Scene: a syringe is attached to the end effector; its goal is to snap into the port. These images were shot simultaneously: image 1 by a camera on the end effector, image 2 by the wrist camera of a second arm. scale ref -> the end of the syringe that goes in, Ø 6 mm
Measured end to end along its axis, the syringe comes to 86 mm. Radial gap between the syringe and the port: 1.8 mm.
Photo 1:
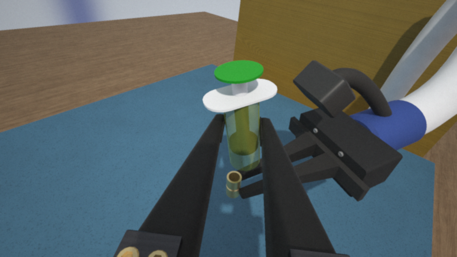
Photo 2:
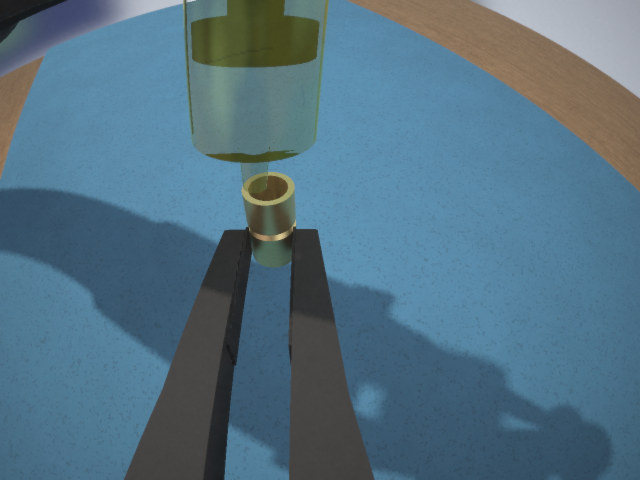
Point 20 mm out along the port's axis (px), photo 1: (235, 160)
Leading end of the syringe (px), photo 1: (245, 169)
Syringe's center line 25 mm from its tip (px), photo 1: (244, 147)
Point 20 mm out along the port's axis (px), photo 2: (260, 111)
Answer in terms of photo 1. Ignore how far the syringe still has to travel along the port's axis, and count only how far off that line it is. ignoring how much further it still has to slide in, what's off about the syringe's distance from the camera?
it's too far
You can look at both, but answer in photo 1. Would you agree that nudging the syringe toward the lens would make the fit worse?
No
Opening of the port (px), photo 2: (268, 187)
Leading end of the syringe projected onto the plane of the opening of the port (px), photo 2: (258, 214)
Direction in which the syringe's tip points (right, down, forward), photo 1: [0.10, 0.77, 0.63]
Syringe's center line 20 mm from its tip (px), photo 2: (254, 91)
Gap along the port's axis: 0.0077 m
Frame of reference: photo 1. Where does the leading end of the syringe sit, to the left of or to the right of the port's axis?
Right
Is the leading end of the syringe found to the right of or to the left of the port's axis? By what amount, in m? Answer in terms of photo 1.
Right, 0.0085 m
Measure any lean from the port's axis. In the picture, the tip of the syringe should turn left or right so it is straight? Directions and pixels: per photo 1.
left
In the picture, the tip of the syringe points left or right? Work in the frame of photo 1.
right
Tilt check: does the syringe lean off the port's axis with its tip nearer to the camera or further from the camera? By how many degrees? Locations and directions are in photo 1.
0 degrees
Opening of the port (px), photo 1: (234, 176)
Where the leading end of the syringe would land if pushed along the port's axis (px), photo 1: (244, 175)
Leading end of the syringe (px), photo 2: (254, 186)
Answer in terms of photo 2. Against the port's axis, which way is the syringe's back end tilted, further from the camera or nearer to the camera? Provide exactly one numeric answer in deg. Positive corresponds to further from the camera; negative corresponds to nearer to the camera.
6
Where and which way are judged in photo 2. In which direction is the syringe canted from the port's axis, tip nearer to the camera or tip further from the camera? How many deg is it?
Nearer, 6 degrees
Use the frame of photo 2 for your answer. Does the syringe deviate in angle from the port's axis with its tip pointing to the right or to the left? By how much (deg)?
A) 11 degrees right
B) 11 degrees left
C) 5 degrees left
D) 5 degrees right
C
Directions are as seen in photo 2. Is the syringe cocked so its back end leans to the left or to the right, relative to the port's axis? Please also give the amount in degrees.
Right, 5 degrees
